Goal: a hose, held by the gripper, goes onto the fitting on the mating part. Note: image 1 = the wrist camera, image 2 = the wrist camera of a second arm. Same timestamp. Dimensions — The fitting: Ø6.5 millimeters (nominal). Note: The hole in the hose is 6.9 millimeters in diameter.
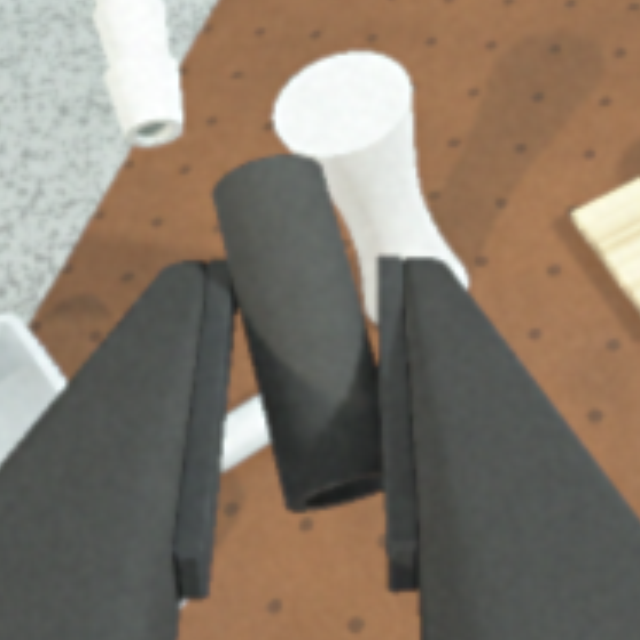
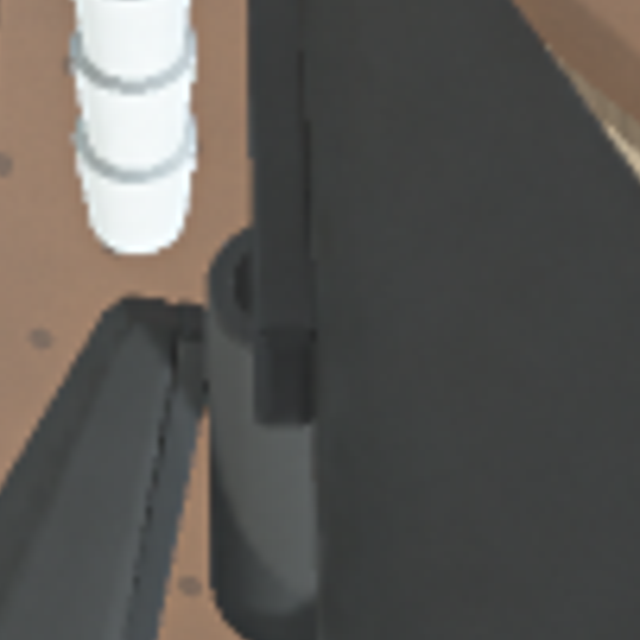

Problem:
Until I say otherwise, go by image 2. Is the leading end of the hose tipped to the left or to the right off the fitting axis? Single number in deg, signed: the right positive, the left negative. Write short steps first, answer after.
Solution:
Leading end at [294, 283]
20 mm back along its center line: [291, 501]
If it were straight, that would be at [288, 502]
The difference has a component of 2.8 px to the right
At about 16.65 px/mm, that's 2.8 / 16.65 = 0.2 mm
Its tail end leans asin(0.2 / 20) = 1° that way, so its leading end points to the left
Final answer: -1
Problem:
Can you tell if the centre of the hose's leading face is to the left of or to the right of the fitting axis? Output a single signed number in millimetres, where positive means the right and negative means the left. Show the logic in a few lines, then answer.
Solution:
Leading end at [294, 283], fitting at [137, 215]
Gap along the axis ≈ 6.6 mm
Pushed straight on, it lands at [296, 204]
Its miss has a component of 159.3 px to the right
Scale that way ≈ 18.49 px/mm
Offset = 159.3 / 18.49 = 8.6 mm
Final answer: 8.6
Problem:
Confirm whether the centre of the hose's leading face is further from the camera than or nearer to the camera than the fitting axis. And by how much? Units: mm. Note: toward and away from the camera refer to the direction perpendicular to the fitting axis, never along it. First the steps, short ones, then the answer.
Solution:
Image 2: leading end at [294, 283], fitting at [137, 215]
Image 1: leading end at [267, 179], fitting at [154, 132]
Let g be the gap along the axis, d the offset away from image 2's camera, and s the offset to the right in image 2
s ≈ 8.6 mm
In image 2 it looks 3.9 mm out along the axis: 0.64 g - 0.77 d + 0.04 s = 3.9
In image 1 it looks 6.0 mm out along the axis: 0.89 g + 0.46 d - 0.02 s = 6.0
Solving: g = 6.5 mm, d = 0.8 mm
Final answer: Further, 0.8 mm
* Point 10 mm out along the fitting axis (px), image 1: [175, 234]
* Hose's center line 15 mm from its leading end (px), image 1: [308, 339]
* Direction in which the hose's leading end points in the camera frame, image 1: [-0.28, -0.86, 0.42]
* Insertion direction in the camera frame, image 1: [-0.27, -0.86, 0.43]
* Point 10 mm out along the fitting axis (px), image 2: [140, 334]
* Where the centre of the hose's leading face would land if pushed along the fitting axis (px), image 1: [251, 115]
